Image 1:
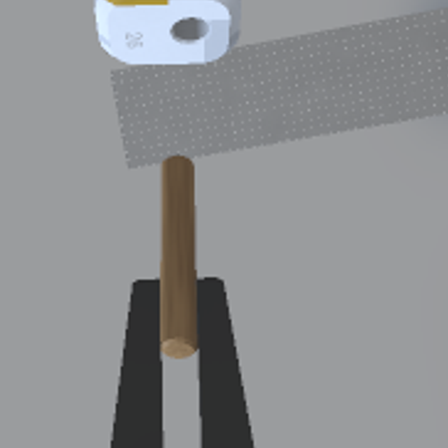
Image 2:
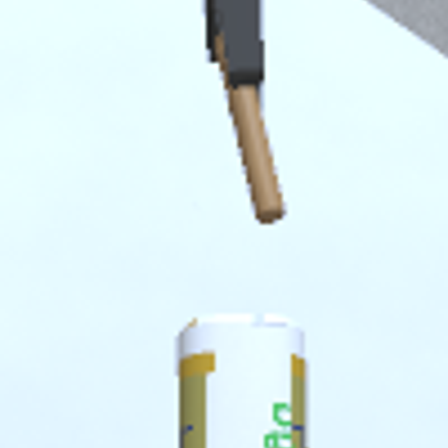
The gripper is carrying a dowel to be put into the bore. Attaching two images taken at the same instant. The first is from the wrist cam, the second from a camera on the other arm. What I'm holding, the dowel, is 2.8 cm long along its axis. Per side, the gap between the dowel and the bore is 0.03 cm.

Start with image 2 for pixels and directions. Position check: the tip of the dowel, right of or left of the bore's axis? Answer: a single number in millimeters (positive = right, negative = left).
4.7

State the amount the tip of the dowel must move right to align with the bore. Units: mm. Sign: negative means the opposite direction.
-4.7

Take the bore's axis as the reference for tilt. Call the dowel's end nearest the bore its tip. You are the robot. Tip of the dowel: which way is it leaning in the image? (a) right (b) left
a

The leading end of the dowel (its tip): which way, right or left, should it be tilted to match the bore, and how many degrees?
Left, 12°

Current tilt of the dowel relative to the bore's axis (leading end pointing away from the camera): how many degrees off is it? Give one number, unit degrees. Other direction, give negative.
1

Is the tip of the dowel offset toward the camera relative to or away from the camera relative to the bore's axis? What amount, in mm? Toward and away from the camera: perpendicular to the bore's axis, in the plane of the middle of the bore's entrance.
2.2 mm toward

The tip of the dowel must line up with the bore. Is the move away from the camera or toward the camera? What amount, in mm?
2.2 mm away

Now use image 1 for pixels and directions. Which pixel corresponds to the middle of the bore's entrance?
[191, 31]

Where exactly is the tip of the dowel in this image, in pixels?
[177, 164]

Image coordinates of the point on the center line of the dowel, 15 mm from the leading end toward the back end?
[178, 258]

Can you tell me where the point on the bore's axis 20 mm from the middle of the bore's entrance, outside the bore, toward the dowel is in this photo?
[196, 165]

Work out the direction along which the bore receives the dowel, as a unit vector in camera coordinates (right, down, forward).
[-0.03, -0.93, 0.36]

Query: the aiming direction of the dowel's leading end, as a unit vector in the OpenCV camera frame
[-0.01, -0.84, 0.54]

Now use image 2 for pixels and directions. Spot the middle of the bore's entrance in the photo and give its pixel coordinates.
[239, 341]

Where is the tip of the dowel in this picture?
[271, 218]

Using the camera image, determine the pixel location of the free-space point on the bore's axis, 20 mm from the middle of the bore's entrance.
[237, 206]

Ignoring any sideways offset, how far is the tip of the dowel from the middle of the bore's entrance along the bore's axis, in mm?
17.1 mm

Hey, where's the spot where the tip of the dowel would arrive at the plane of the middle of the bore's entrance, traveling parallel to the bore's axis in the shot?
[273, 335]

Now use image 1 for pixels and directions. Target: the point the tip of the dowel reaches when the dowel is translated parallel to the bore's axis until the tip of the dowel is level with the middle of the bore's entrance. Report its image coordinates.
[174, 53]

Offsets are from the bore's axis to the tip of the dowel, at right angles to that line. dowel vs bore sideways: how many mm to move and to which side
2.3 mm, right

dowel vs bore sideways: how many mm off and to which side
2.3 mm, left
